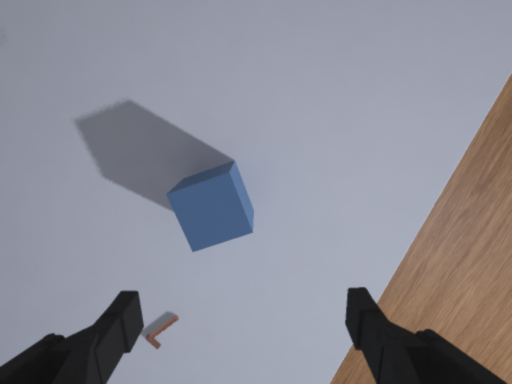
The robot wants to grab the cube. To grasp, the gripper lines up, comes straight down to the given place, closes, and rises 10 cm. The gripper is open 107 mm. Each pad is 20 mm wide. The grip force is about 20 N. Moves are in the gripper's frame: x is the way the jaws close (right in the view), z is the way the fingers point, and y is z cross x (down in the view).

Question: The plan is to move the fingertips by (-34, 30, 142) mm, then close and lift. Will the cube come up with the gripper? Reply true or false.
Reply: false
